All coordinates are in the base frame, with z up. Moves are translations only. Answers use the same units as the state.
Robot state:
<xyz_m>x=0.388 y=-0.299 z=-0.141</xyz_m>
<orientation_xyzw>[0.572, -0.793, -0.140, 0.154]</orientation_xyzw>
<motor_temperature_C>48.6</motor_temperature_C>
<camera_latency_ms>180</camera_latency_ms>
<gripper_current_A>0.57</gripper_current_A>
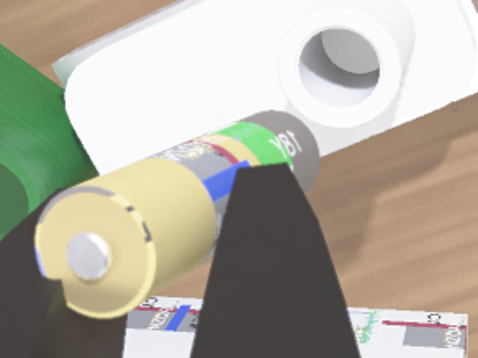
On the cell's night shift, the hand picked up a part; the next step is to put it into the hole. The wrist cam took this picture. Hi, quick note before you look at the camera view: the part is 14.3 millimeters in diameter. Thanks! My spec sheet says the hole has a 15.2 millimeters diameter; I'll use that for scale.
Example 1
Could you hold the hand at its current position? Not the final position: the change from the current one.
x=0.000 y=0.000 z=0.000

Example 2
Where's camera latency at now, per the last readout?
180 ms
